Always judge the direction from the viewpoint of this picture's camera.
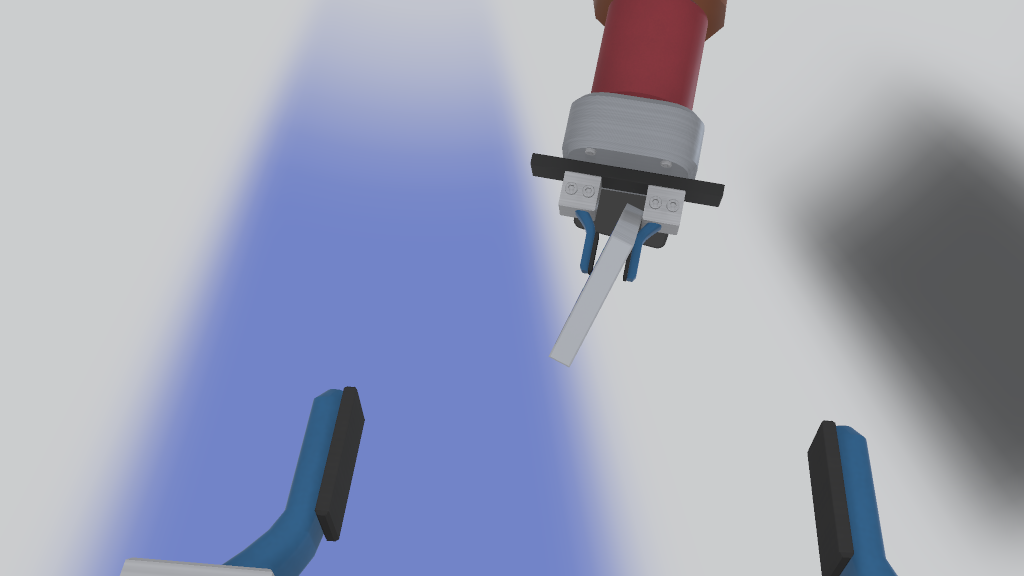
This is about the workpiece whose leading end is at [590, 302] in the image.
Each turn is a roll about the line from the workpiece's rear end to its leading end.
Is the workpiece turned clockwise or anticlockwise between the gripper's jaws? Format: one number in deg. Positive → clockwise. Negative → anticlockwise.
17
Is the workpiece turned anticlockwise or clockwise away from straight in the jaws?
clockwise
